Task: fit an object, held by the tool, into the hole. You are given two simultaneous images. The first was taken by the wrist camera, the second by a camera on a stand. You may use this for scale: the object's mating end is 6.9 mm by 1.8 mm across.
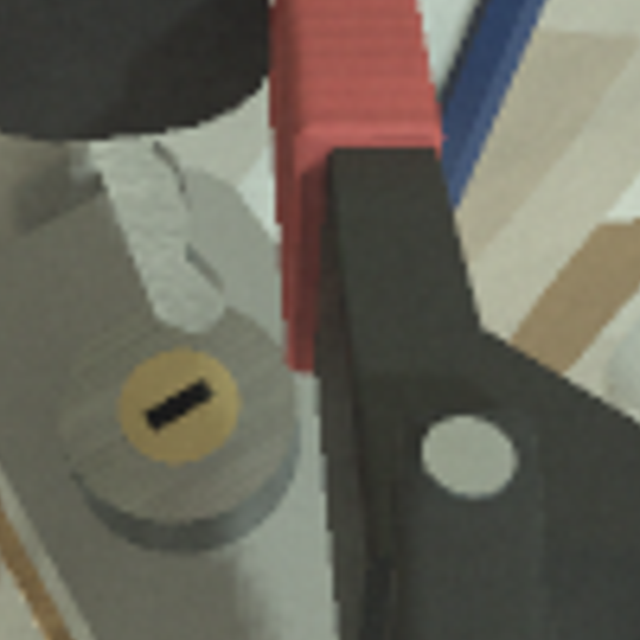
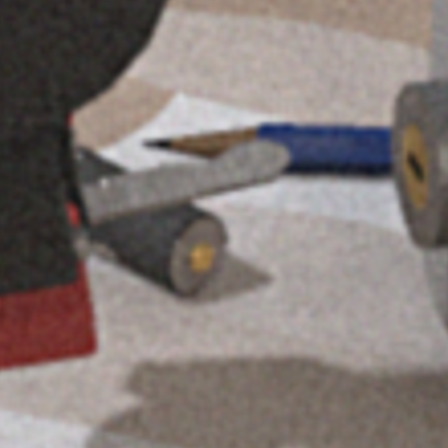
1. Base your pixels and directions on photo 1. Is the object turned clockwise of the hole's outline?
Yes.

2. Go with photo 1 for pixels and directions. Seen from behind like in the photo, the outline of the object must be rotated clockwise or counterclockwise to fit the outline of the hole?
counterclockwise

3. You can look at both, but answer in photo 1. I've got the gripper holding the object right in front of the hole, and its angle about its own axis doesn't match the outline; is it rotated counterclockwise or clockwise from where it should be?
It's rotated 30° clockwise from where it should be.

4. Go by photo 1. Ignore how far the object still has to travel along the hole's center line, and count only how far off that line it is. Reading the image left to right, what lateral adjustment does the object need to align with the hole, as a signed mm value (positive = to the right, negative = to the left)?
-3.3 mm

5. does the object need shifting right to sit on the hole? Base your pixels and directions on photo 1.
no

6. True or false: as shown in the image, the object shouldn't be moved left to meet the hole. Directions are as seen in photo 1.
False

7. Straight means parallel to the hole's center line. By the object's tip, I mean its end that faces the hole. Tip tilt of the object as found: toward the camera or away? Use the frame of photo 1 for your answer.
As found, the tip is tilted 3° toward the camera.

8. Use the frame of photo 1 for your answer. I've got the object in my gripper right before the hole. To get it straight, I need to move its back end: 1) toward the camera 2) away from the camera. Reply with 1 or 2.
1

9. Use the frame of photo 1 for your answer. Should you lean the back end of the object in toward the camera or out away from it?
toward

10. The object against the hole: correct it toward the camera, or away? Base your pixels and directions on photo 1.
away

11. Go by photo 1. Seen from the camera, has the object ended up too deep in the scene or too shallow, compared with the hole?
Too shallow

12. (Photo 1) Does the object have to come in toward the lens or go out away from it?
out

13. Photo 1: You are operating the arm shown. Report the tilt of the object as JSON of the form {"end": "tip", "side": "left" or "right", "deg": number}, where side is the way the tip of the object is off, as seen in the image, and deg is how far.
{"end": "tip", "side": "right", "deg": 6}
